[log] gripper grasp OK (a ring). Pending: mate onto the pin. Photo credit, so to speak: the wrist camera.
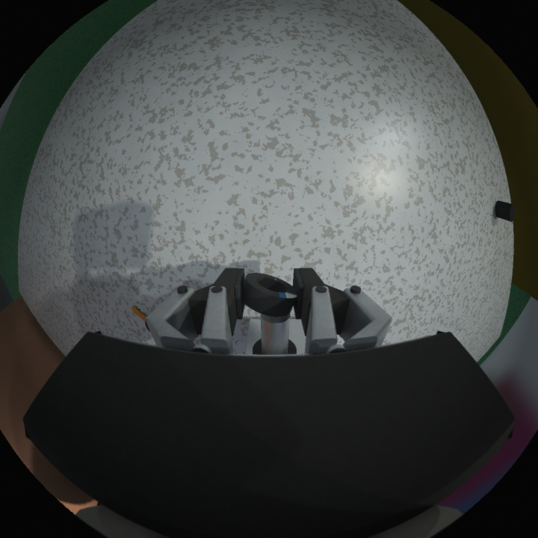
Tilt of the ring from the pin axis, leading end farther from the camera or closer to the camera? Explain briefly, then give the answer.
If it were straight, the ring would be seen about 58° from end-on
It's seen about 65° from end-on
Its rear end leans 65 - 58 = 7° farther from the camera, so its leading end points closer to the camera
Answer: closer
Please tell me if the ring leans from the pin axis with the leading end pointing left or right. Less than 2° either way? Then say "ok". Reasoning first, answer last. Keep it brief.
Leading end at (265, 302)
10 mm back along its center line: (272, 284)
If it were straight, that would be at (265, 284)
The difference has a component of 6.7 px right
At about 2.13 px/mm, that's 6.7 / 2.13 = 3.1 mm
Its rear end leans asin(3.1 / 10) = 18° that way, so its leading end points left
Answer: left
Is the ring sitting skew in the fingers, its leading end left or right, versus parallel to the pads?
left
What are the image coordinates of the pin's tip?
(275, 314)
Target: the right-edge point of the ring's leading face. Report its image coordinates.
(290, 309)
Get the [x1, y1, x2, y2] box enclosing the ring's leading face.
[239, 289, 290, 317]
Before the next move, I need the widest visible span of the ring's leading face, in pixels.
53
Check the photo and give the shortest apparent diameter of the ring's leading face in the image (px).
22
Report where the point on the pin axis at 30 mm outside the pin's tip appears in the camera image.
(276, 258)
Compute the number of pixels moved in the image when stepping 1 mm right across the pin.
2.0
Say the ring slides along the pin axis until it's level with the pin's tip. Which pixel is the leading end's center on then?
(265, 314)
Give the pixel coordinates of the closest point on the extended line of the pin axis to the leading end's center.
(275, 302)
